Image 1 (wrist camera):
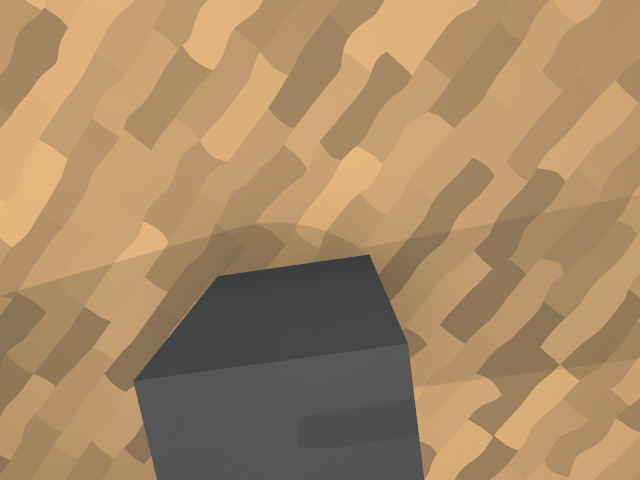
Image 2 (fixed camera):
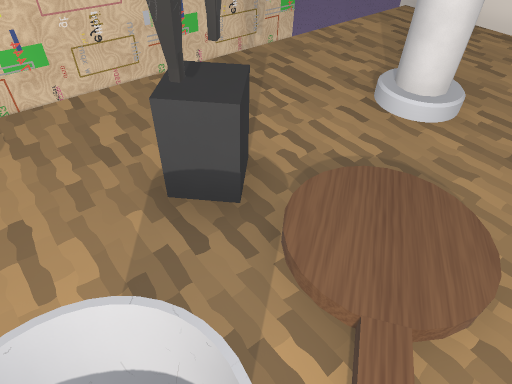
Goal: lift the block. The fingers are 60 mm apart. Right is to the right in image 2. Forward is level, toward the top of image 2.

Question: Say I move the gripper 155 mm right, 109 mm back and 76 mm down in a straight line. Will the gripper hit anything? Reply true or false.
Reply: true
